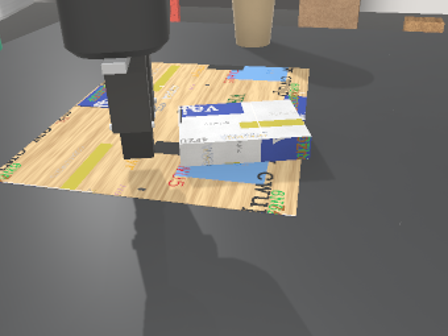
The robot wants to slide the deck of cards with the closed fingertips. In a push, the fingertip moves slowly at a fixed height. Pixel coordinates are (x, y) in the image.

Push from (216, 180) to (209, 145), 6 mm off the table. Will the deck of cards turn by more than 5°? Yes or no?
Yes
